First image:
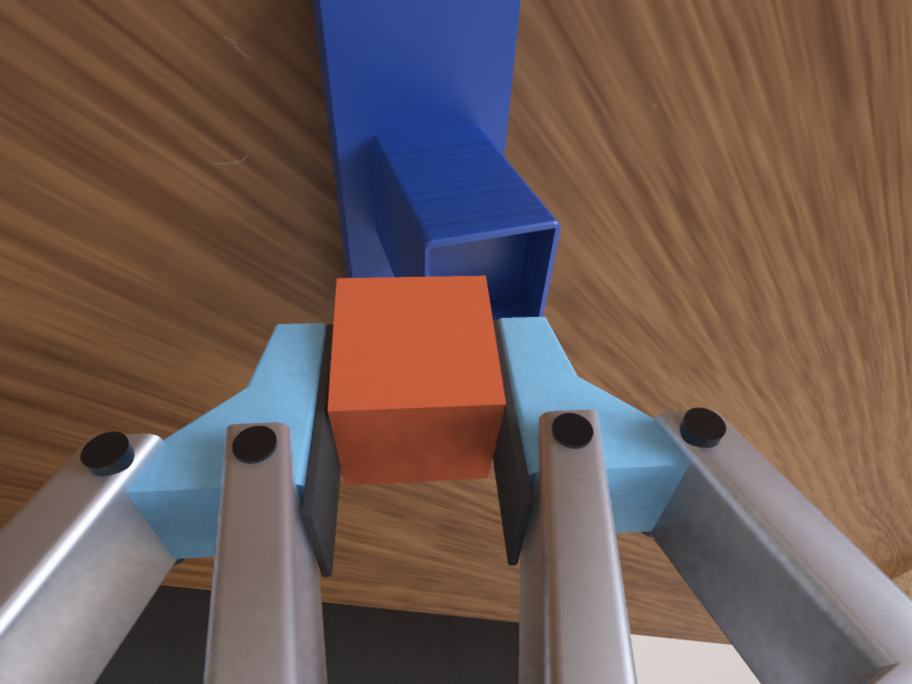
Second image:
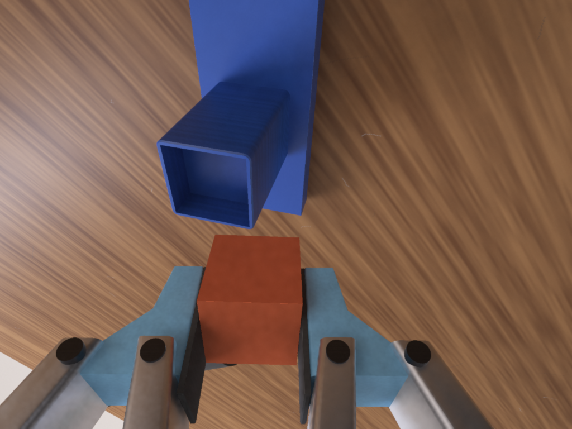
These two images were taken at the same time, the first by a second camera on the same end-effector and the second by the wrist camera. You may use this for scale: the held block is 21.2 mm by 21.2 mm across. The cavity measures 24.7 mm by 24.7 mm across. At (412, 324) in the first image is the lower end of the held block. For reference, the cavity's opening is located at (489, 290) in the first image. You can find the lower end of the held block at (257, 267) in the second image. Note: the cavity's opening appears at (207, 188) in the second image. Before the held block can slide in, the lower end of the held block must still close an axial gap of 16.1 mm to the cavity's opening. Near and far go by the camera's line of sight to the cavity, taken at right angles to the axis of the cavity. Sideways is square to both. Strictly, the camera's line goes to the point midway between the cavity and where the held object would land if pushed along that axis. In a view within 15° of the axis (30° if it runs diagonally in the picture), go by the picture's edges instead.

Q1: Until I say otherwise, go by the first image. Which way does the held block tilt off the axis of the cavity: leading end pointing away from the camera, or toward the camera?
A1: Toward

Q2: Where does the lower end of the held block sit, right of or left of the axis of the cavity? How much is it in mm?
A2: Left, 14.7 mm

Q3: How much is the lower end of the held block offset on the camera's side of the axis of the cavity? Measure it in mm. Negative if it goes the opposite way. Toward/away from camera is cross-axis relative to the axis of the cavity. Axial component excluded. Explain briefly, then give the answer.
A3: The first image: leading end at (412, 324), cavity at (489, 290)
The second image: leading end at (257, 267), cavity at (207, 188)
Let g be the gap along the axis, d the offset away from the first image's camera, and s the offset to the right in the first image
s ≈ -14.7 mm
In the first image it looks -1.5 mm out along the axis: 0.71 g + 0.7 d + 0.07 s = -1.5
In the second image it looks 10.1 mm out along the axis: 0.71 g - 0.41 d + 0.57 s = 10.1
Solving: g = 16.2 mm, d = -17.1 mm
So: 17.1

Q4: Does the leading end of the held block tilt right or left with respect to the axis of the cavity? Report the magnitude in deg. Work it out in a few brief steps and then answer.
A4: Leading end at (412, 324)
20 mm back along its center line: (417, 437)
If it were straight, that would be at (452, 422)
The difference has a component of 39.3 px left
At about 7.42 px/mm, that's 39.3 / 7.42 = 5.3 mm
Its rear end leans asin(5.3 / 20) = 15° that way, so its leading end points right
So: Right, 15 degrees

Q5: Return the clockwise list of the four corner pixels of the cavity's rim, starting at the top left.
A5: (429, 248), (555, 227), (537, 324), (429, 346)

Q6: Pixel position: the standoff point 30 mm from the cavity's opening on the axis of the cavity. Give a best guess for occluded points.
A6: (555, 403)

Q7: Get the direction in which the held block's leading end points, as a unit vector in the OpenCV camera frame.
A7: [-0.08, -0.79, 0.61]

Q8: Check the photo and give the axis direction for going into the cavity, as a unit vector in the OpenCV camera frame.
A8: [-0.32, -0.67, 0.67]

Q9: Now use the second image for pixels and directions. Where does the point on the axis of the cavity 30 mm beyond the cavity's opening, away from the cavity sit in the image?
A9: (154, 265)

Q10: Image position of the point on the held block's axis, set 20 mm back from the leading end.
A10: (251, 329)

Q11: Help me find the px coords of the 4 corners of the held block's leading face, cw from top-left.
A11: (215, 234), (299, 237), (294, 295), (220, 293)

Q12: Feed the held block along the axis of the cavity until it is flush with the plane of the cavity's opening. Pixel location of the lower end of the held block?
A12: (273, 227)

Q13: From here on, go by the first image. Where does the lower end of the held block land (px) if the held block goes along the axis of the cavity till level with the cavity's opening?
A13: (388, 264)
